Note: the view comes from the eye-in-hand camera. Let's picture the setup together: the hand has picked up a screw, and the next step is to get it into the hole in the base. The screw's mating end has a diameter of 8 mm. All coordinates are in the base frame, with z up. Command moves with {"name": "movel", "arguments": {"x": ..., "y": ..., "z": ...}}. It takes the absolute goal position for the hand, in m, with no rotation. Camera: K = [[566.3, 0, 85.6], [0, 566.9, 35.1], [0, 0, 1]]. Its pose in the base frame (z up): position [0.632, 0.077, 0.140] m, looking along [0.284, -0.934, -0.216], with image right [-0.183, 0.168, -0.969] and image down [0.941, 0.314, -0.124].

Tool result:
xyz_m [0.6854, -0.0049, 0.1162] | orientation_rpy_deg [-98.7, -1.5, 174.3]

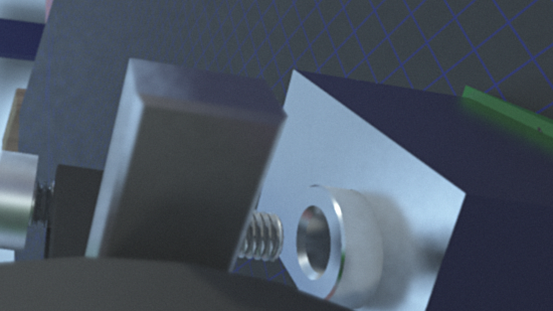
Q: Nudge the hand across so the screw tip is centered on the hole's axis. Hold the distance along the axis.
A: {"name": "movel", "arguments": {"x": 0.6849, "y": -0.0043, "z": 0.1163}}
